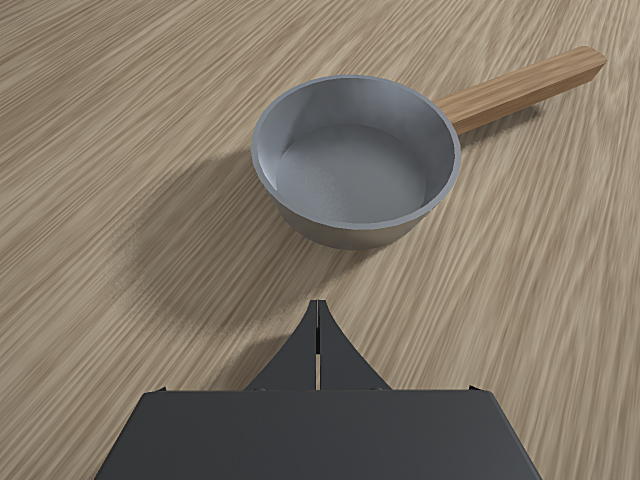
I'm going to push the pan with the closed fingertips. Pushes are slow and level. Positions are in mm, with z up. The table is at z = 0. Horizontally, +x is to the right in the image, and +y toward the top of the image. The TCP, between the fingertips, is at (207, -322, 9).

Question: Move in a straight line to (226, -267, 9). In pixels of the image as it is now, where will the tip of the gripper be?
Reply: (350, 219)

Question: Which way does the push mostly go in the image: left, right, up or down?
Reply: up

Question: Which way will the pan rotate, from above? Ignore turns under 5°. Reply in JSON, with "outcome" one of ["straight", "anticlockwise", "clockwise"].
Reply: {"outcome": "straight"}
